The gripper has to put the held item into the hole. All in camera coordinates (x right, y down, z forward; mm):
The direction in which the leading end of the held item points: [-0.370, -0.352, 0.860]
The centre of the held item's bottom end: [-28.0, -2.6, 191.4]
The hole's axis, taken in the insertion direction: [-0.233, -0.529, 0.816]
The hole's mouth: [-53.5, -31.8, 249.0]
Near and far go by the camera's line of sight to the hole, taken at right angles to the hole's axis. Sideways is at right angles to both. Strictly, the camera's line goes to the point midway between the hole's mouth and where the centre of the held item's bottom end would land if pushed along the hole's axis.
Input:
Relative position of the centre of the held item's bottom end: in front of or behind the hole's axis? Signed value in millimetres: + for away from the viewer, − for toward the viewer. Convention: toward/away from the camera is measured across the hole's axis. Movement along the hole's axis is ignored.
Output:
-6
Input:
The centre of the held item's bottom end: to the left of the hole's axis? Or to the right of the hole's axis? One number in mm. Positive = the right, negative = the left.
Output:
10
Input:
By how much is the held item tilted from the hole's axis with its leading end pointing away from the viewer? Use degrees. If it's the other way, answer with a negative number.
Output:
10
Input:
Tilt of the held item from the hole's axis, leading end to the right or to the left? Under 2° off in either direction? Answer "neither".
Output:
left
